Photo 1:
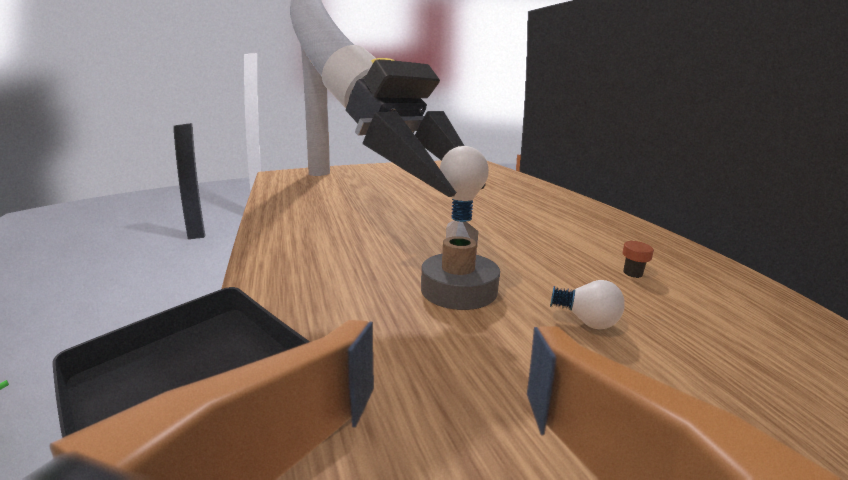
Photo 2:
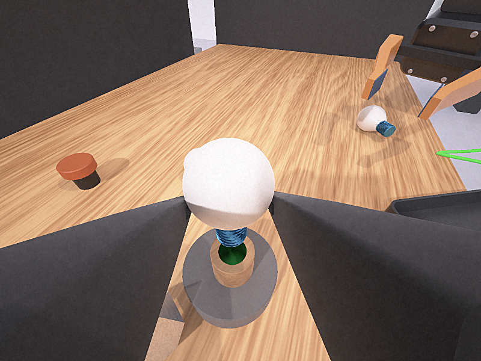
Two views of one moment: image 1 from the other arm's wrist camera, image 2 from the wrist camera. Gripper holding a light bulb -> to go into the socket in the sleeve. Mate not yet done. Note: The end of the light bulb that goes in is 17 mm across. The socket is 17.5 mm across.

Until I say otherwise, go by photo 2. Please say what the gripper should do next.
It's lined up and straight, so slide it straight in.
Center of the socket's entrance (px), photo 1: [460, 242]
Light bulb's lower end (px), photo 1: [461, 218]
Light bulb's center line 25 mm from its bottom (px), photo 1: [463, 188]
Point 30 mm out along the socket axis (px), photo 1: [462, 206]
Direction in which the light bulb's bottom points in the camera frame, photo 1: [-0.02, 0.93, 0.35]
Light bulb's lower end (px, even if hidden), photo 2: [231, 233]
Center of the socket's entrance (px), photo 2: [232, 250]
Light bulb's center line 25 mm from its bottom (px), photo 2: [230, 204]
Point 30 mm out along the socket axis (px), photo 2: [231, 223]
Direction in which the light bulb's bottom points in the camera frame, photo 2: [-0.01, 0.71, 0.70]
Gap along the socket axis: 1.97 cm
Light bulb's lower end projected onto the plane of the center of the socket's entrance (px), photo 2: [232, 250]
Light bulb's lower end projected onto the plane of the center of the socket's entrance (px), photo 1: [460, 242]
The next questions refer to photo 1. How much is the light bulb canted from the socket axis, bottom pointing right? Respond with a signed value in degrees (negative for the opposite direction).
0
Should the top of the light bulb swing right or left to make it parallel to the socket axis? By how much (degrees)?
0 degrees
